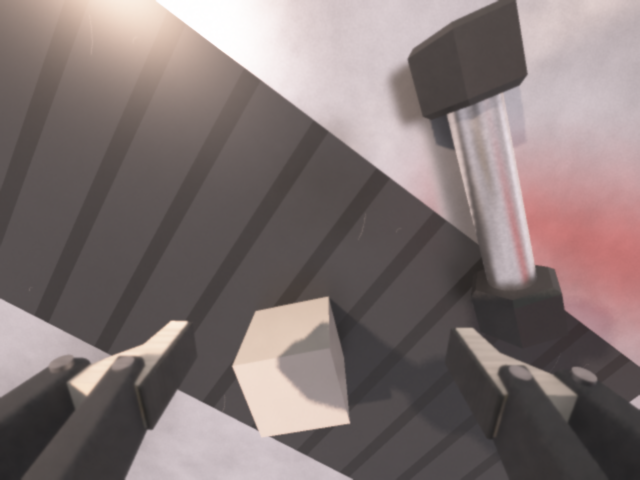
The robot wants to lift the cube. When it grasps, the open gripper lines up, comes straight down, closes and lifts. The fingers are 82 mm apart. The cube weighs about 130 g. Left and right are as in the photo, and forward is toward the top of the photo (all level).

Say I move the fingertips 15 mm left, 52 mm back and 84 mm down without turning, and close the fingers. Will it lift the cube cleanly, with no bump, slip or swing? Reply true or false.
true
